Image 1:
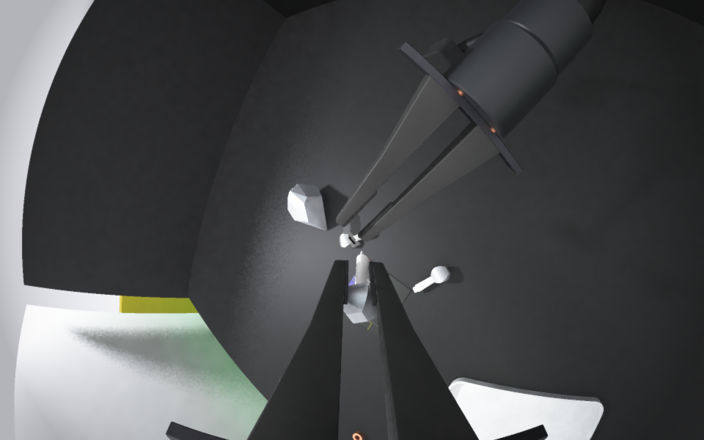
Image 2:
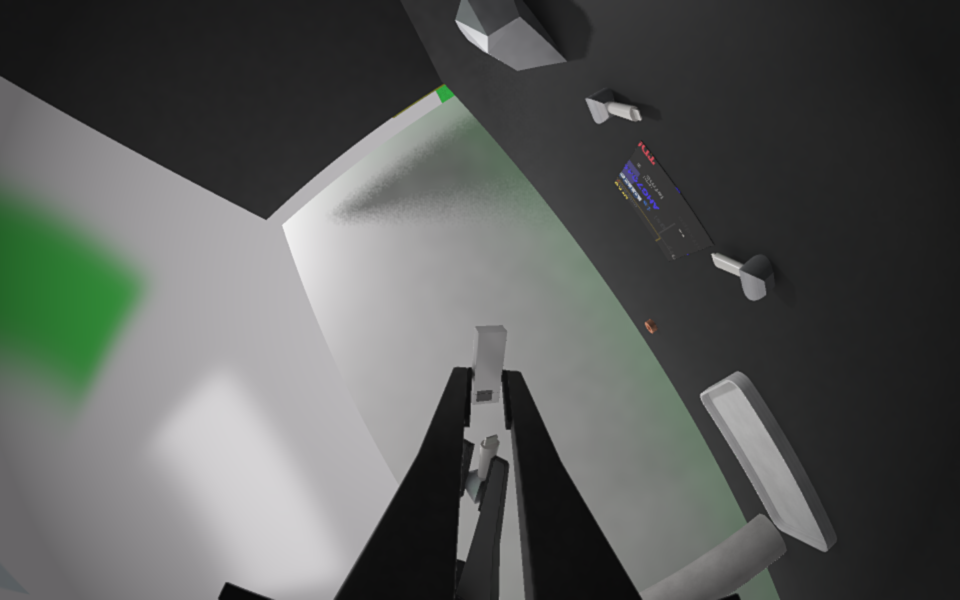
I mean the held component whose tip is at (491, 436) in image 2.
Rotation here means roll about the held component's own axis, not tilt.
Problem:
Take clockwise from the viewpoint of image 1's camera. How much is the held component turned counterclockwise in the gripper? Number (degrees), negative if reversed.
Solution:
26

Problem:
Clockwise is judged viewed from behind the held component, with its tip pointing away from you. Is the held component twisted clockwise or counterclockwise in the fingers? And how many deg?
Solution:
Counterclockwise, 26°

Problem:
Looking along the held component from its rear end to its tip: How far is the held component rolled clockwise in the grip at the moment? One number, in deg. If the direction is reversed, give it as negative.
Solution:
-26

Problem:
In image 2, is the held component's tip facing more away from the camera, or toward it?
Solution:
Toward

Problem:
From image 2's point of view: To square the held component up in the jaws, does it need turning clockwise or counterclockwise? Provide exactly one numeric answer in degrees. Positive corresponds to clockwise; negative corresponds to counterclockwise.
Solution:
-26
